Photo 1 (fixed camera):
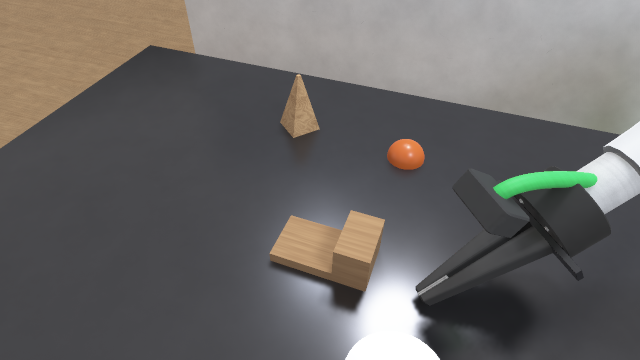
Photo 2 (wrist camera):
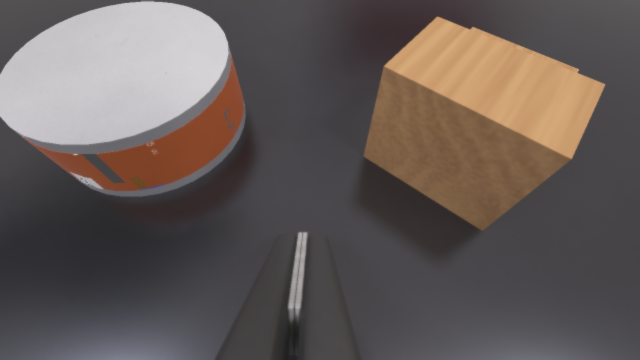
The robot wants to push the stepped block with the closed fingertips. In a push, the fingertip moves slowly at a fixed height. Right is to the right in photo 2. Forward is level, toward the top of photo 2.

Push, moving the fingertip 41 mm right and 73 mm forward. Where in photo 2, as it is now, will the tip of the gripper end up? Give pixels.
(392, 105)

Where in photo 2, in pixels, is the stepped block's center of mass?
(472, 112)

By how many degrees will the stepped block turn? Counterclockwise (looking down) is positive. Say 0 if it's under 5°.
-31
